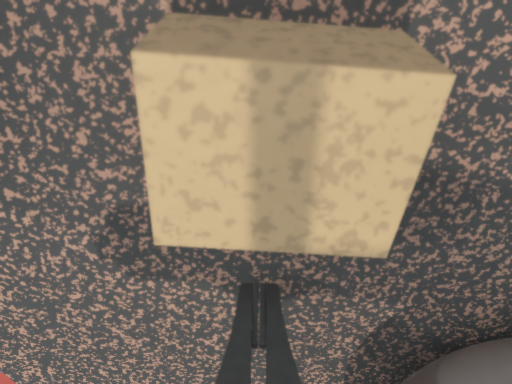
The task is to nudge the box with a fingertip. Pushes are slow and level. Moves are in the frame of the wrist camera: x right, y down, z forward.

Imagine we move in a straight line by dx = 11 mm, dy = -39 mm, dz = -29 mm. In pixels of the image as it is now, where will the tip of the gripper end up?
[298, 176]

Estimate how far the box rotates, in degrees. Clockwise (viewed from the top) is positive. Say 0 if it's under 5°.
-7
